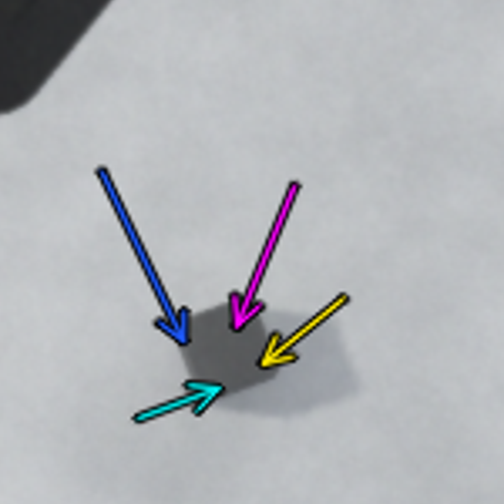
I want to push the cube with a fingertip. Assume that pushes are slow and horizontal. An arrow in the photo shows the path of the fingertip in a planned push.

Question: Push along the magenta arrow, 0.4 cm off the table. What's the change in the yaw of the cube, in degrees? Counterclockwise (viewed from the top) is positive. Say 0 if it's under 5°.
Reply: 0
